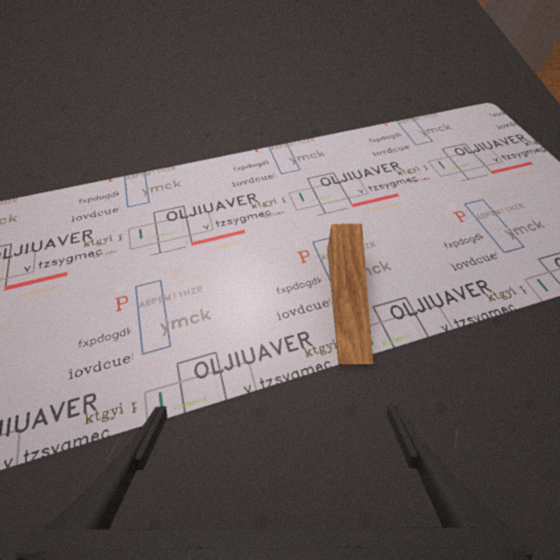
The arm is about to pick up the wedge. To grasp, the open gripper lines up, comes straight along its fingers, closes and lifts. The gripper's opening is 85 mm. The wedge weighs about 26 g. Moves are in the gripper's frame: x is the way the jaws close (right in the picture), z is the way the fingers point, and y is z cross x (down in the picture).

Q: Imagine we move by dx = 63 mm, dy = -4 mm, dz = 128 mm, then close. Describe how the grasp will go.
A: It's held firmly, and lifts cleanly.

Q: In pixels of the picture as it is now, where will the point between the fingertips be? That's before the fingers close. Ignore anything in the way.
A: (364, 290)

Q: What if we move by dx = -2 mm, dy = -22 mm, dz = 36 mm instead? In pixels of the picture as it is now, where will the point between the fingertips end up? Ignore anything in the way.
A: (273, 320)

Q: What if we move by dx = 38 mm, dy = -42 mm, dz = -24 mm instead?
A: (407, 341)
